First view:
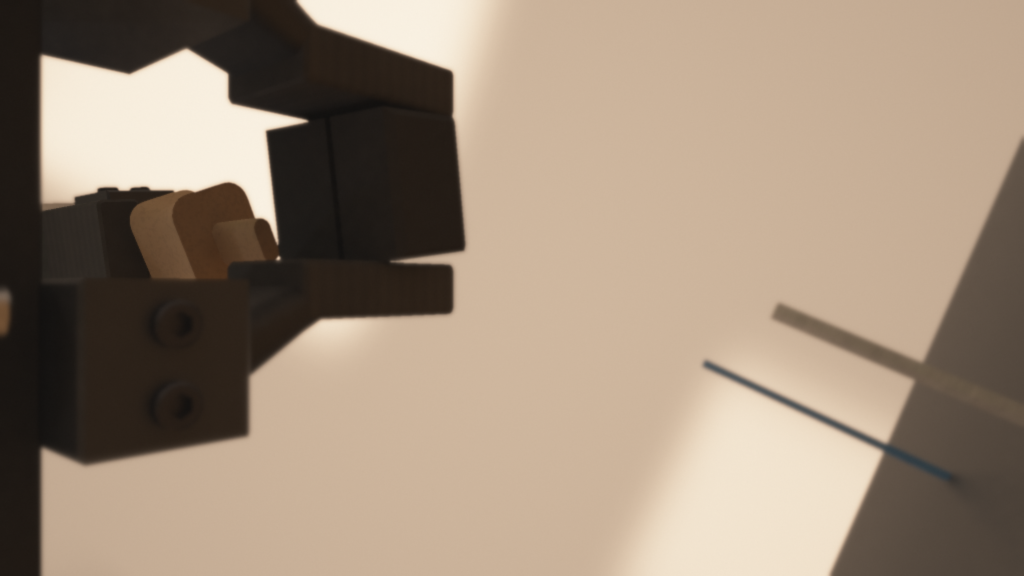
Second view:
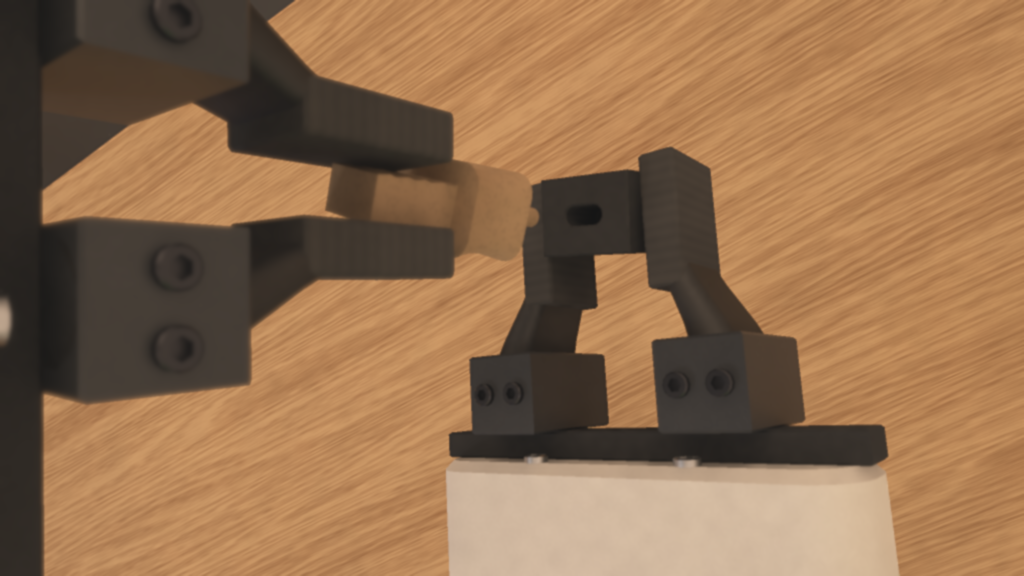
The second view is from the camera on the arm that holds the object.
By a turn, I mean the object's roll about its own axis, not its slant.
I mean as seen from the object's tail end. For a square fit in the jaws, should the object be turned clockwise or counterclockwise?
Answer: counterclockwise
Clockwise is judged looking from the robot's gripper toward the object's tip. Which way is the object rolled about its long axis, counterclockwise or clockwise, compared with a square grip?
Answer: clockwise
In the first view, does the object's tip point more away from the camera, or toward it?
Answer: toward
